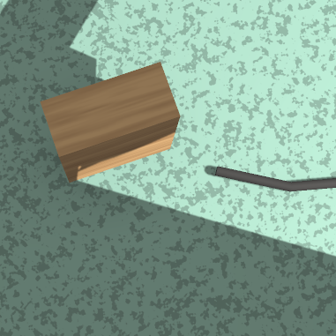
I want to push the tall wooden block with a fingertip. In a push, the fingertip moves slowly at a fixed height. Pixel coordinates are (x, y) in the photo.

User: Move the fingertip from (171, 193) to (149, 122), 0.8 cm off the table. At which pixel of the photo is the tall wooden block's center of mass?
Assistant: (111, 127)

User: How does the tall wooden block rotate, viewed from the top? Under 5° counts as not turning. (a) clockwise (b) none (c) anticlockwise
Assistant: c
